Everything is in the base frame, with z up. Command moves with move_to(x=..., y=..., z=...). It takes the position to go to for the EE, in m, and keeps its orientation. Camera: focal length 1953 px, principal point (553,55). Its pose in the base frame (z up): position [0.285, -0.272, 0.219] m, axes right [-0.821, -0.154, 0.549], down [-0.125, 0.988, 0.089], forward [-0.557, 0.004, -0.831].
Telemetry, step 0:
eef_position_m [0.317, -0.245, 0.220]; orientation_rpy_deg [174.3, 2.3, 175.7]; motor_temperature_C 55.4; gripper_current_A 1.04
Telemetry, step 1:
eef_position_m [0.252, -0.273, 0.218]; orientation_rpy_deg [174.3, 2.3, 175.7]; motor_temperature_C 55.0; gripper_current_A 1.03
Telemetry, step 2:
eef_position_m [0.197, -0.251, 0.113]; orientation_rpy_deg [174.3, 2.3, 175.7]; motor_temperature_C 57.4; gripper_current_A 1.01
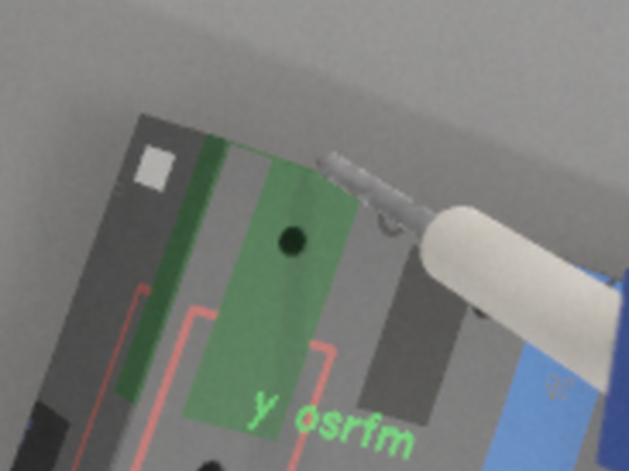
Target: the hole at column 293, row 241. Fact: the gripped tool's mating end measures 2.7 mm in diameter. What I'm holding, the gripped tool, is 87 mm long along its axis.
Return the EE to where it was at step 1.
move_to(x=0.252, y=-0.273, z=0.218)
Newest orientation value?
[174.3, 2.3, 175.7]
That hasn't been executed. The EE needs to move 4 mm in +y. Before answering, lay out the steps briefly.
Now at [0.197, -0.251, 0.113]
Move by [0.000, 0.004, 0.000]
x: 0.197 + 0.000 = 0.197
y: -0.251 + 0.004 = -0.247
z: 0.113 + 0.000 = 0.113
So: move_to(x=0.197, y=-0.247, z=0.113)
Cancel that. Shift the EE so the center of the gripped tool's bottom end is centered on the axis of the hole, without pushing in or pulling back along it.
move_to(x=0.197, y=-0.242, z=0.113)
